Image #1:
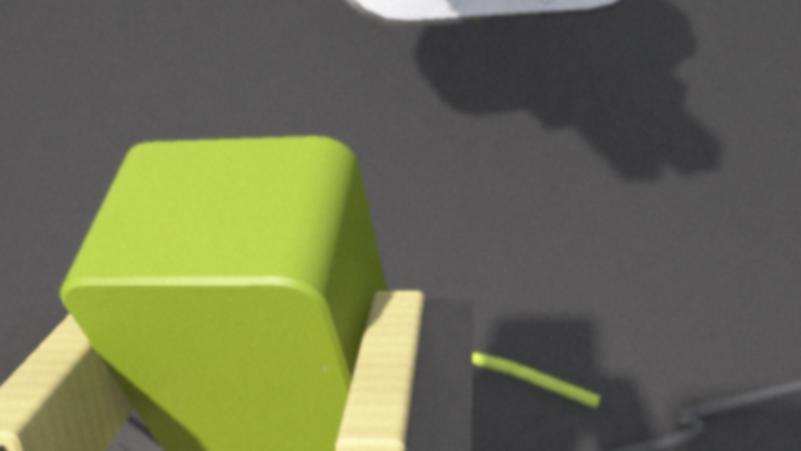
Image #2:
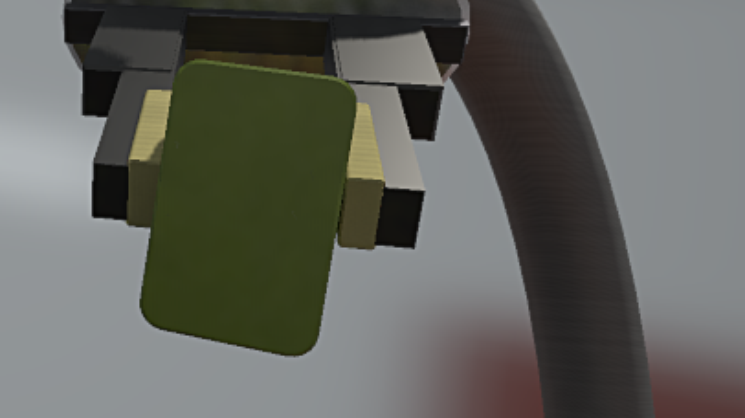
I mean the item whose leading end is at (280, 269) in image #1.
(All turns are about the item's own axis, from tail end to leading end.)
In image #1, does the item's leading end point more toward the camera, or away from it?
away
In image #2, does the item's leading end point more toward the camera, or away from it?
toward
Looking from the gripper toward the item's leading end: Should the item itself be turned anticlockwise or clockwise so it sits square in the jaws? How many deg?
clockwise, 4 degrees
